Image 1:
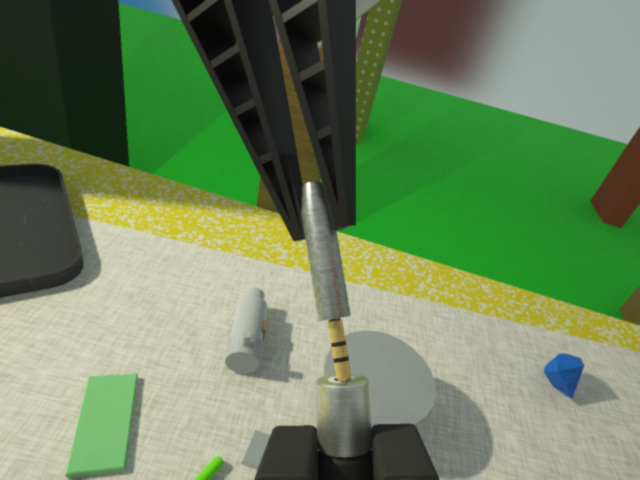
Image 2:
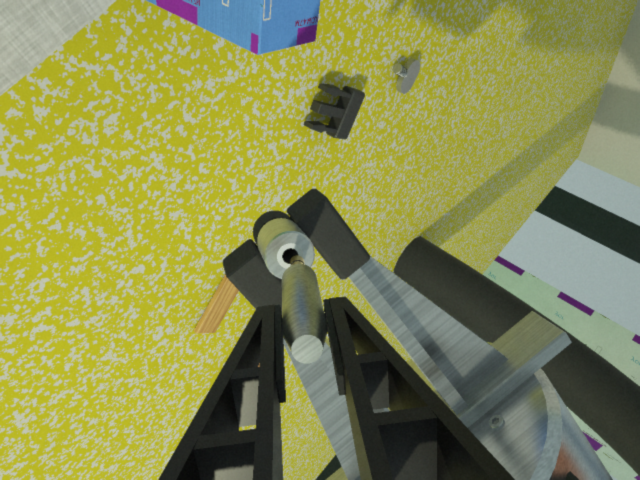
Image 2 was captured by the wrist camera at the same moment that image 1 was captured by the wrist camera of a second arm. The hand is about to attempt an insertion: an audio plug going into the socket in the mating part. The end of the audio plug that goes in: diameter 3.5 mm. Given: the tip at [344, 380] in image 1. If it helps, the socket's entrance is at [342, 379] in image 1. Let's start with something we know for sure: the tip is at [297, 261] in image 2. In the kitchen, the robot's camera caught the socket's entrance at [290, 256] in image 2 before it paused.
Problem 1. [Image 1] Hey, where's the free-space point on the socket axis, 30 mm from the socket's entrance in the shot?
[338, 251]
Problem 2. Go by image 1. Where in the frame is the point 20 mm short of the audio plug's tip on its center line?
[330, 293]
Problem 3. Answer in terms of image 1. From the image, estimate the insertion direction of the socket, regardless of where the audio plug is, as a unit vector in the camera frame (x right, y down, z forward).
[0.03, 1.00, -0.08]
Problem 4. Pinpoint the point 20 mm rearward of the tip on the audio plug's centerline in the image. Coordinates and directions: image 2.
[300, 290]
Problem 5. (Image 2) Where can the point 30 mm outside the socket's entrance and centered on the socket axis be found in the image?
[318, 299]
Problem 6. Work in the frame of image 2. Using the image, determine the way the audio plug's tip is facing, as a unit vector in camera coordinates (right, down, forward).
[-0.08, -0.26, 0.96]
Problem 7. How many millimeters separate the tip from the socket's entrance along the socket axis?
0 mm
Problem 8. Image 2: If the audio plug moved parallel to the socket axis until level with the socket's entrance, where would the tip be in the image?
[296, 261]
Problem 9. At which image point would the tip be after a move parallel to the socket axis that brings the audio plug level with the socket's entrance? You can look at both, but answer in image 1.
[344, 381]
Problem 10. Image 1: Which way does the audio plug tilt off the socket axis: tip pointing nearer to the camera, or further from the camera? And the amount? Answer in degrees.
5 degrees nearer
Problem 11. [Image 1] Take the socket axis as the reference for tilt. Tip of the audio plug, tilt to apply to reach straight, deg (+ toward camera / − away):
-5°
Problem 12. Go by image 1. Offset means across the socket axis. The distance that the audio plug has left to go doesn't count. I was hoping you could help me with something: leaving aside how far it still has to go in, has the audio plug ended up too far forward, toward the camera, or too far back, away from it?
forward
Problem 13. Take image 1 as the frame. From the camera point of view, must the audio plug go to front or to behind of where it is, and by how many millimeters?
To behind, 2 mm
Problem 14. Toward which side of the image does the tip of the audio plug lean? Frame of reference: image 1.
Right
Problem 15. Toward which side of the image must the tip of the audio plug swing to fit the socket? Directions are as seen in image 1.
Left
